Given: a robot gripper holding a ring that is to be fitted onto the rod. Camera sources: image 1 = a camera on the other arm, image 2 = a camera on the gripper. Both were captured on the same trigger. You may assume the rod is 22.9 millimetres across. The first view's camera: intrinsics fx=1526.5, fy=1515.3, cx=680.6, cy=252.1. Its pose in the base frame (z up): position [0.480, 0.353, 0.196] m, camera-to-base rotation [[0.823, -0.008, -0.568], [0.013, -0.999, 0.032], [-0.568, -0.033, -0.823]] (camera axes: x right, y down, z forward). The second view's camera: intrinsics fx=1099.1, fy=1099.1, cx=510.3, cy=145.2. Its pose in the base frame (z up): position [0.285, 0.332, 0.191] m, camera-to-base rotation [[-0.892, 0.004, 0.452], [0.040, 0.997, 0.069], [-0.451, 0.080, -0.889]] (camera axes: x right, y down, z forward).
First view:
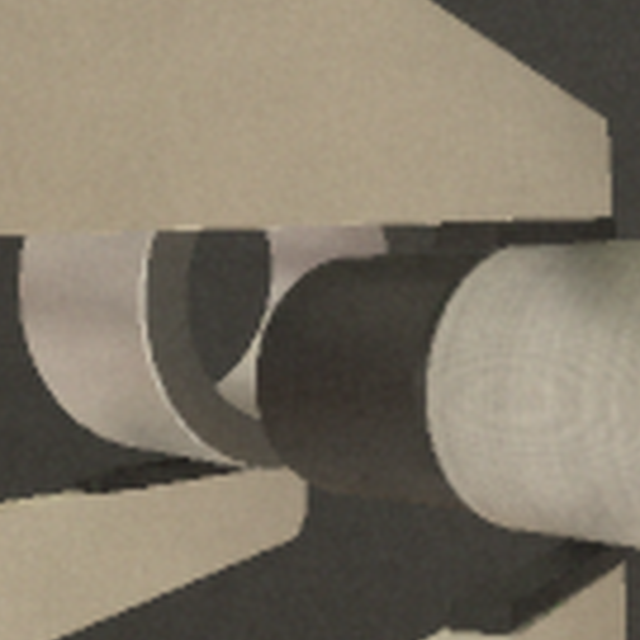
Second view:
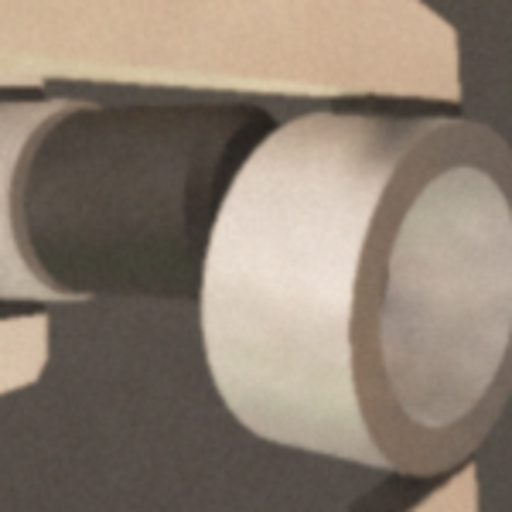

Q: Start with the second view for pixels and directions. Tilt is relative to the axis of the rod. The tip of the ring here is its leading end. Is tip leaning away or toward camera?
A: away
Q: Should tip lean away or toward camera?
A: toward
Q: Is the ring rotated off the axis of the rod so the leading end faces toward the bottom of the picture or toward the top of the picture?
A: Up
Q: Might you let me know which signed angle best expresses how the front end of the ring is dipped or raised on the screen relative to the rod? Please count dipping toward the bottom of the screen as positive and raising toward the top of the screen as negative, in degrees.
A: -5°
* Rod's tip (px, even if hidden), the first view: [343, 372]
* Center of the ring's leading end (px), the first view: [295, 287]
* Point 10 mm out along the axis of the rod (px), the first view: [281, 368]
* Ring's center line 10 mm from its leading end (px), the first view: [227, 281]
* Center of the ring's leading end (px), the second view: [320, 275]
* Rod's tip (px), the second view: [261, 202]
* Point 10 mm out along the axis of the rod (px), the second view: [337, 202]
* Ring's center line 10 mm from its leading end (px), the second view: [393, 286]
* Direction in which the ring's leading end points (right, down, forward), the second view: [-0.87, -0.06, 0.48]
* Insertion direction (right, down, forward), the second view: [-0.93, 0.01, 0.37]
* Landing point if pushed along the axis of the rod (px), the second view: [263, 273]
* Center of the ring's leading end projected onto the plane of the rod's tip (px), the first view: [342, 288]
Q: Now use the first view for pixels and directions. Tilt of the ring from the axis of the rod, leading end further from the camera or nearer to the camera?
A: Further
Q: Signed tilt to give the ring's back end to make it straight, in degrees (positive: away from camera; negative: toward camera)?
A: +8°
